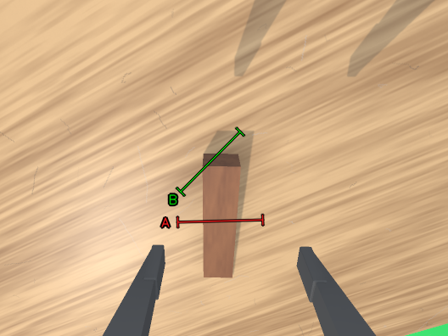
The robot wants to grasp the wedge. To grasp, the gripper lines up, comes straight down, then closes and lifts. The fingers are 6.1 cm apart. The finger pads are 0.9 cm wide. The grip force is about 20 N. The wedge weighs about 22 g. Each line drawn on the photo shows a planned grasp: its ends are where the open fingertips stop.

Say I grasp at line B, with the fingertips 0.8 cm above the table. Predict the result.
It slips out as the fingers close.
